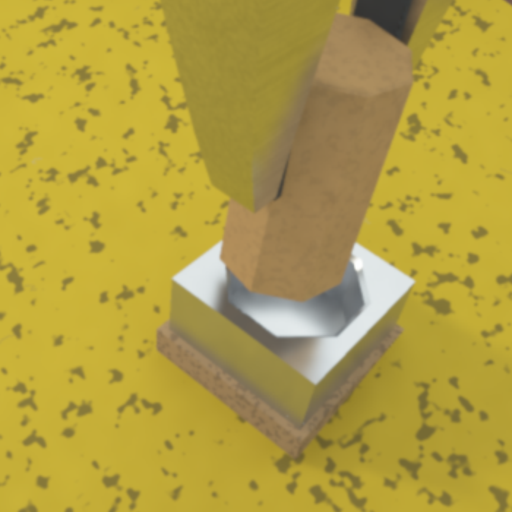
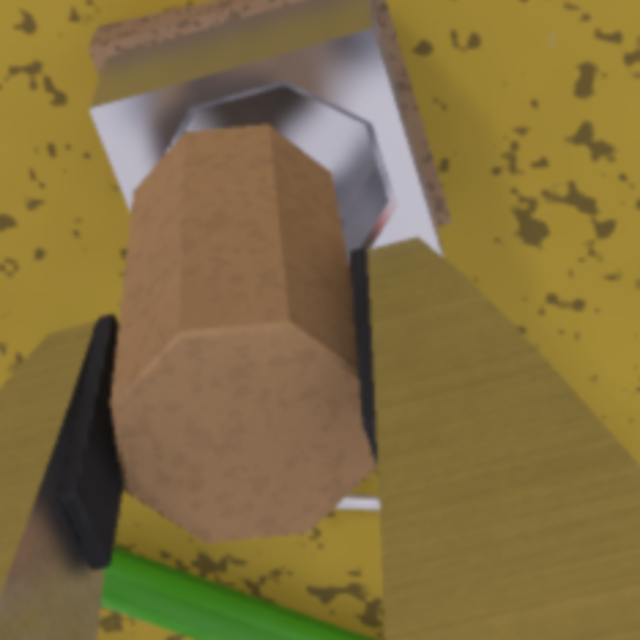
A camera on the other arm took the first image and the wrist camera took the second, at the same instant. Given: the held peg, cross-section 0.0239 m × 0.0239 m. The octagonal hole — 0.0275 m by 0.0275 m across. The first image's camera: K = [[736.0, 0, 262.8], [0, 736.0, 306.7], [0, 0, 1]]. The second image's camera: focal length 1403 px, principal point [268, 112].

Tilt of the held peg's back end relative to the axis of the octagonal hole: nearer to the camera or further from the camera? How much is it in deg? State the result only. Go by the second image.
Nearer, 1.4 degrees

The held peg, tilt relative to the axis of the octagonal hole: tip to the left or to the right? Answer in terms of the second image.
Left

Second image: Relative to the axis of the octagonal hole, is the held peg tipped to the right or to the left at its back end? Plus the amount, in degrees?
Right, 3.2 degrees

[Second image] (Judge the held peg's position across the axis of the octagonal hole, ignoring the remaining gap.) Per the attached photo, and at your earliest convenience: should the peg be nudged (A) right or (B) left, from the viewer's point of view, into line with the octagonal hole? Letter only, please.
A

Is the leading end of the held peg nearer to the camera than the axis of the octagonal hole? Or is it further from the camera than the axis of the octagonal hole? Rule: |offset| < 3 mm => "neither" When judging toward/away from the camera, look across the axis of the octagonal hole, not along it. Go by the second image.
neither
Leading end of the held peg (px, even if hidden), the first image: [282, 255]
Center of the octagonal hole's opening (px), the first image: [297, 279]
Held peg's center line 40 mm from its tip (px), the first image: [330, 73]
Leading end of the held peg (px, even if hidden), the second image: [236, 216]
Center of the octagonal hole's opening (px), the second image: [273, 195]
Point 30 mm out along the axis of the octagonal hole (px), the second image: [270, 325]
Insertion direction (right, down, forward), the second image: [0.02, -0.42, 0.91]
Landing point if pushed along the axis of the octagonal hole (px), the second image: [238, 185]
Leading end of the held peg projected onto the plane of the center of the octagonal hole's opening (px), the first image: [275, 282]
